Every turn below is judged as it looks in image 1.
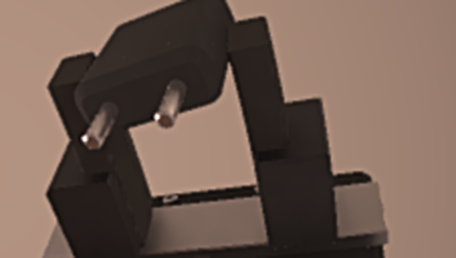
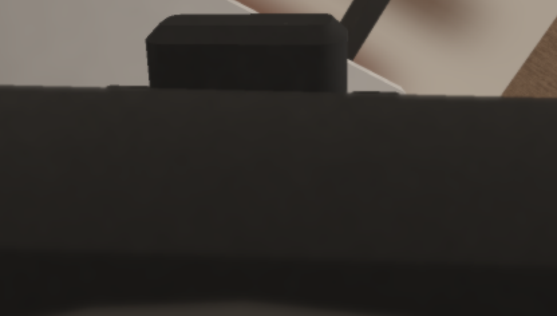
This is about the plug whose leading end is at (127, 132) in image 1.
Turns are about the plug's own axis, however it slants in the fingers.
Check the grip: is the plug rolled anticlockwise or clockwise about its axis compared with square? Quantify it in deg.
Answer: 9° anticlockwise

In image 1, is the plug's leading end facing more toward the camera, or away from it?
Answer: Toward

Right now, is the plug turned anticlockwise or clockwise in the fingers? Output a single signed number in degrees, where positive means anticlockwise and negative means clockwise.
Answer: 9
